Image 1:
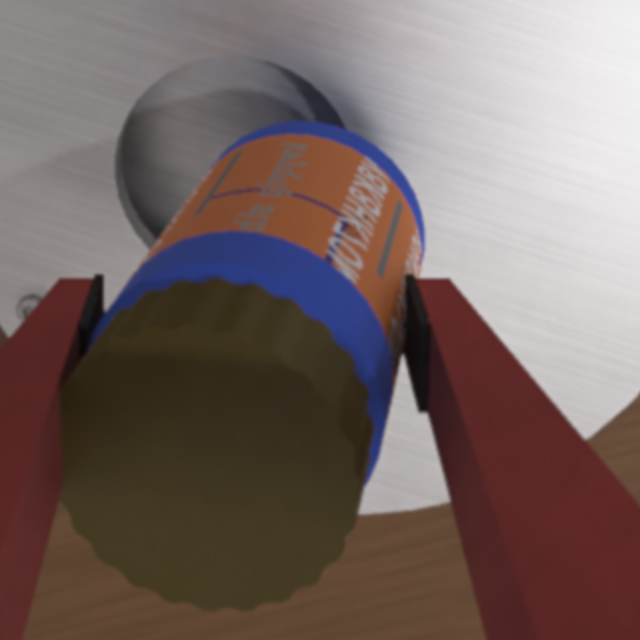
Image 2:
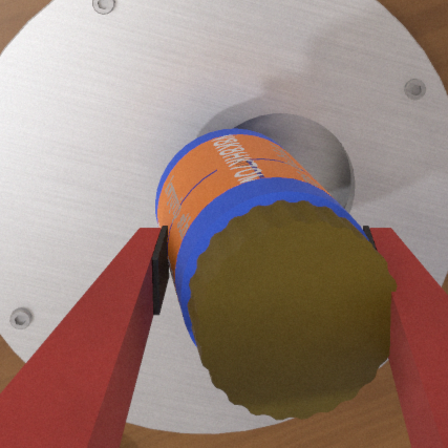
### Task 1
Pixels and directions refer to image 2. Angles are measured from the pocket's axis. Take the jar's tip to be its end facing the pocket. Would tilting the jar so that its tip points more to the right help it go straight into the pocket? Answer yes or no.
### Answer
yes
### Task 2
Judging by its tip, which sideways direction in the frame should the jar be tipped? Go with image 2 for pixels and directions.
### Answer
Right
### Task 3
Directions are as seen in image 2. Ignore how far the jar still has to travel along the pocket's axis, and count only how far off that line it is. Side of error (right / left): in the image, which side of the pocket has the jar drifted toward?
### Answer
Left
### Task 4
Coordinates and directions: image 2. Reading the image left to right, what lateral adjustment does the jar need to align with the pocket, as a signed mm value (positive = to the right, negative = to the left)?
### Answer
+13 mm
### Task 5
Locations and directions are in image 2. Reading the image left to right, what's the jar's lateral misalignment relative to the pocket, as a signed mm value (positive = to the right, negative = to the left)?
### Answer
-13 mm
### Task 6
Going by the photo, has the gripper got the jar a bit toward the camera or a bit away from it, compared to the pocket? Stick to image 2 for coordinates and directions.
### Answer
A bit toward the camera, 7 mm.
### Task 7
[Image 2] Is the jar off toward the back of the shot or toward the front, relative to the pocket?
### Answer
Toward the front
